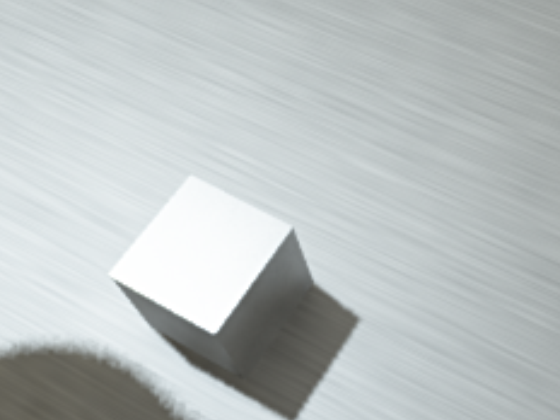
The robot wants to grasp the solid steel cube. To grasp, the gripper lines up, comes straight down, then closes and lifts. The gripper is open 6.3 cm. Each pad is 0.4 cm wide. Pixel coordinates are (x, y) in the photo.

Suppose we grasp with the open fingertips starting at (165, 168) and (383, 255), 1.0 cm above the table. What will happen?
The fingers miss it, and close on air.
